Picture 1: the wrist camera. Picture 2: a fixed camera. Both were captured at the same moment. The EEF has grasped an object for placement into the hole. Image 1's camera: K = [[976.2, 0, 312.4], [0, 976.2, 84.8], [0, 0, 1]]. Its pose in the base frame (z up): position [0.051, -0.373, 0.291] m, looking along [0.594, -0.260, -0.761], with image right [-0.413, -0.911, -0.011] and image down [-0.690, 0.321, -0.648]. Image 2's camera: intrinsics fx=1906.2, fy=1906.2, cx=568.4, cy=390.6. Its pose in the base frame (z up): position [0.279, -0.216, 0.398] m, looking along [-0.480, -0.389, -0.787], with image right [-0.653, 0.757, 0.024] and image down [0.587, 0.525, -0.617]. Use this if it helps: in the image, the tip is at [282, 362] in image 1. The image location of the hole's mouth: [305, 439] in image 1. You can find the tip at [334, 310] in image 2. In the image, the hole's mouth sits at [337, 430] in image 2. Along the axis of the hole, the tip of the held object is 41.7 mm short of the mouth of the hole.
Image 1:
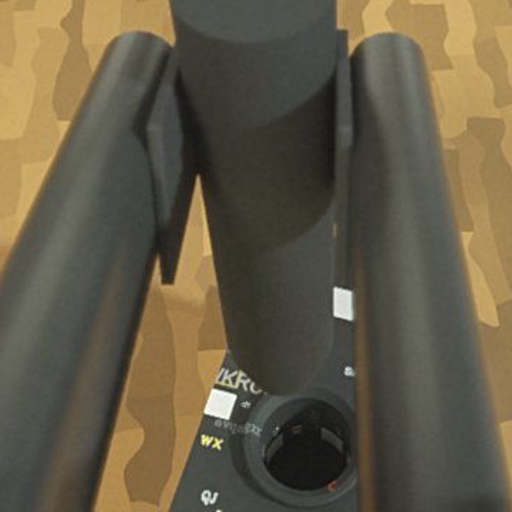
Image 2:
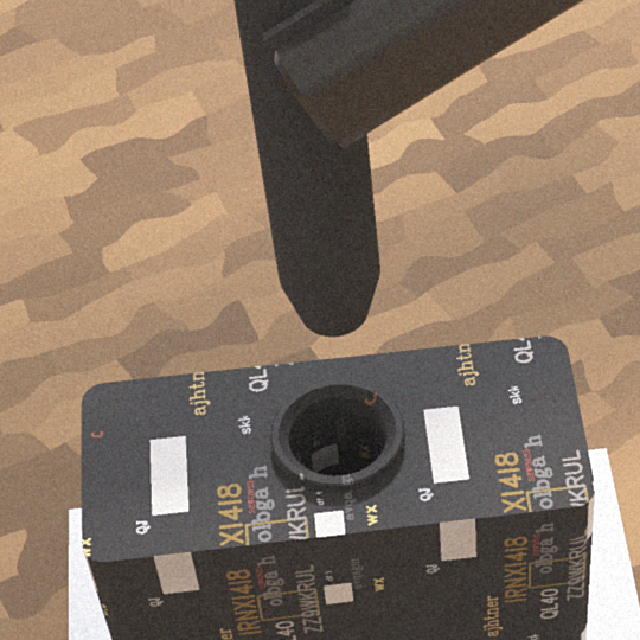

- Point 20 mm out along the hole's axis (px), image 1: [304, 402]
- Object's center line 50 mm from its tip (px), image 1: [270, 210]
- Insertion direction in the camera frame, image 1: [0.01, 0.65, 0.76]
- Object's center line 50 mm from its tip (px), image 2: [309, 120]
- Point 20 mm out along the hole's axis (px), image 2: [330, 370]
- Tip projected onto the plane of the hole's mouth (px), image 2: [349, 441]
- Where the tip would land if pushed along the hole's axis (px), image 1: [289, 445]

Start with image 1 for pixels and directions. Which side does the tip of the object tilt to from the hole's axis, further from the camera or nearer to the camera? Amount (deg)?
Nearer, 0.6°

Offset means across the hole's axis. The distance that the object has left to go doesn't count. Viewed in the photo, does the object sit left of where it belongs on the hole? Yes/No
Yes

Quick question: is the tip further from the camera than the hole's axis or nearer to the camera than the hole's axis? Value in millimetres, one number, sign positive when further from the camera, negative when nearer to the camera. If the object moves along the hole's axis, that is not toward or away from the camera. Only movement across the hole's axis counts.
-1.0

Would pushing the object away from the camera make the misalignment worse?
No
